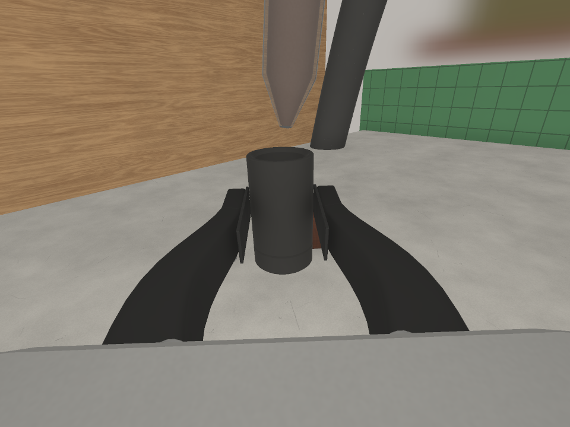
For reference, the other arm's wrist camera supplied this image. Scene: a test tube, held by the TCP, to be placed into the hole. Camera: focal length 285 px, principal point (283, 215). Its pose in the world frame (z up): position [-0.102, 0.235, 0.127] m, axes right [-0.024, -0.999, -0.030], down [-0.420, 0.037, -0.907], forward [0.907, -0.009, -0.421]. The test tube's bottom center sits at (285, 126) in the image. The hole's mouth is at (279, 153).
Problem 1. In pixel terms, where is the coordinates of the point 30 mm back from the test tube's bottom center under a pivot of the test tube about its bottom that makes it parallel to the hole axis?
(283, 39)
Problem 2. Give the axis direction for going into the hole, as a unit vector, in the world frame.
[0.00, 0.00, -1.00]
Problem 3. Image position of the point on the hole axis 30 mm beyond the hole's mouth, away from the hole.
(277, 74)
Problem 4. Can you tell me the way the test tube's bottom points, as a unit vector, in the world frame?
[0.07, 0.10, -0.99]
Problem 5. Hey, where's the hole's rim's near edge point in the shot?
(279, 159)
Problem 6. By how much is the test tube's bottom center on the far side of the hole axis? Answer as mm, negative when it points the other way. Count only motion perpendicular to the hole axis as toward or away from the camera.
-2.3
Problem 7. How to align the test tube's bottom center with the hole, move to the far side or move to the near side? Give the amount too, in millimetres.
far side, 2.3 mm
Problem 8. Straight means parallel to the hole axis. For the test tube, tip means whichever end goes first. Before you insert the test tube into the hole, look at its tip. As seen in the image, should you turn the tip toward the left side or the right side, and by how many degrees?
The right side, 6 degrees
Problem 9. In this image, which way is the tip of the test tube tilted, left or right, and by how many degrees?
Left, 6 degrees
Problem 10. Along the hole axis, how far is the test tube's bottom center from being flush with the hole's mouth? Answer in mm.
11.1 mm
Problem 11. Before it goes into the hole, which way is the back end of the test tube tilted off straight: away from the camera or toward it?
The back end is tilted 4° toward the camera.
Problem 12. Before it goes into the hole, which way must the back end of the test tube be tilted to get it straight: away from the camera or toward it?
The back end must be tilted 4° away from the camera.
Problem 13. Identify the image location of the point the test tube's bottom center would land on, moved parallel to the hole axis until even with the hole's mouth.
(286, 154)
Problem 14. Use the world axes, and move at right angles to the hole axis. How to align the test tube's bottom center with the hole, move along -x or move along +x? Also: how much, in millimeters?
+x, 2.3 mm
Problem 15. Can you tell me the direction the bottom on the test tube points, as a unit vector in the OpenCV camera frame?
[-0.07, 0.87, 0.48]
